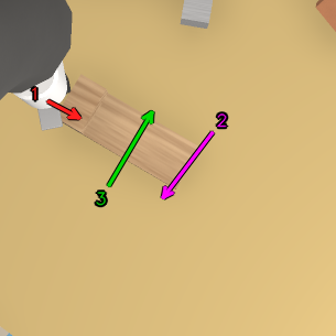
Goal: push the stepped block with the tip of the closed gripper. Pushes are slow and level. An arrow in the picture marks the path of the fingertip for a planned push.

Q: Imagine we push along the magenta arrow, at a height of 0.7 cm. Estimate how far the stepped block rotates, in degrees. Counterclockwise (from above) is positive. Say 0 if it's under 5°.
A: -39
